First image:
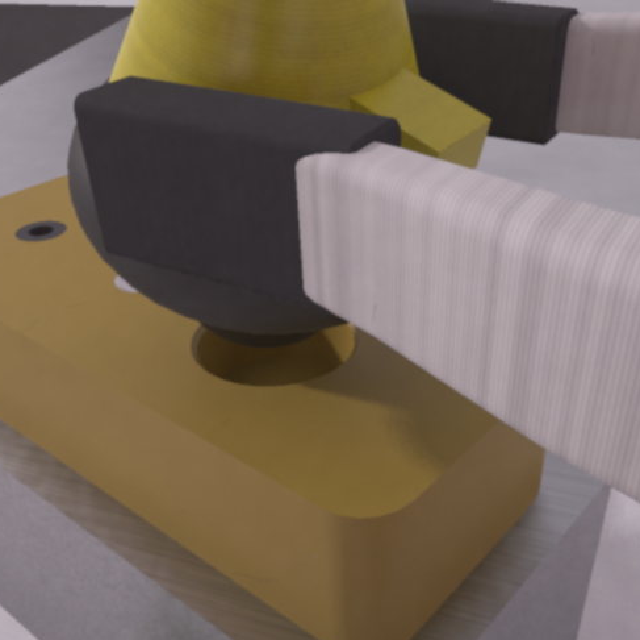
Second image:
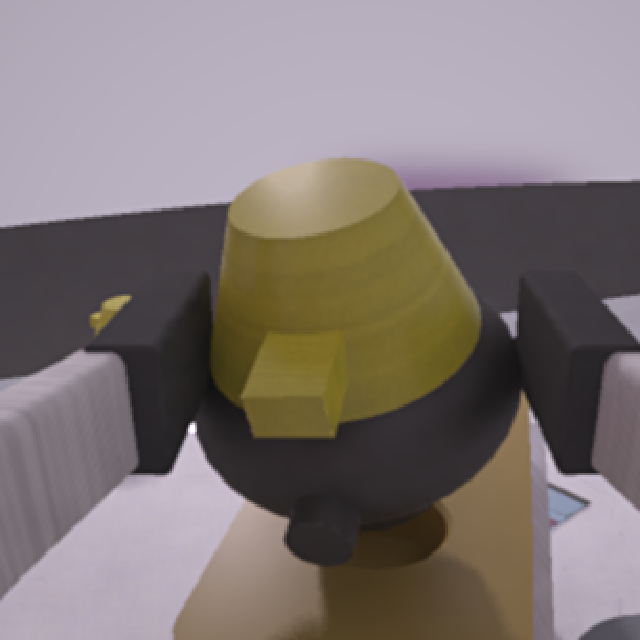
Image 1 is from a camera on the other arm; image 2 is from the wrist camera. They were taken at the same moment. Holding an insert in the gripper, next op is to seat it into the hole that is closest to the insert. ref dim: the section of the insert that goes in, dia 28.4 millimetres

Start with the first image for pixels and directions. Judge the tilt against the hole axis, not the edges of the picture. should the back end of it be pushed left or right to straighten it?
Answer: left
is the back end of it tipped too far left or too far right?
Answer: right
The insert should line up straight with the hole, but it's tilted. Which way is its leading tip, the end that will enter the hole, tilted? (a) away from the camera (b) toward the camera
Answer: a
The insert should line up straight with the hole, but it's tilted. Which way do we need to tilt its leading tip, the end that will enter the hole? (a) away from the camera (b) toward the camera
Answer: b
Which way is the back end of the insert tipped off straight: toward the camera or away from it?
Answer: The back end is tipped toward the camera.
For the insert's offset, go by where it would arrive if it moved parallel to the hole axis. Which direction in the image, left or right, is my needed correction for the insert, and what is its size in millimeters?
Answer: Right, 1.6 mm
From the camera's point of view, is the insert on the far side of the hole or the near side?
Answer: The far side
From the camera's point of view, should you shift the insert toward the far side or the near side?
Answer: The near side
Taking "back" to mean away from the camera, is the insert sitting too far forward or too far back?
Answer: too far back
